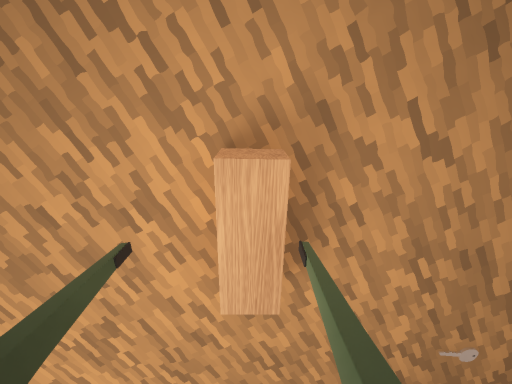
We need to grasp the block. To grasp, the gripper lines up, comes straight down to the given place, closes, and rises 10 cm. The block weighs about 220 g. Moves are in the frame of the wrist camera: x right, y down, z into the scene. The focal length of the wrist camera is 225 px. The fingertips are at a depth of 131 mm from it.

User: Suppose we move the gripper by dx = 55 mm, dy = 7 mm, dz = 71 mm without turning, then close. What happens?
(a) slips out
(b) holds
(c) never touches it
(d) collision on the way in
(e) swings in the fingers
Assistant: d

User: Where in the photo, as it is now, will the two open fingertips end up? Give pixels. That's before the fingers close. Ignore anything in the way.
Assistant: (236, 235) and (344, 234)
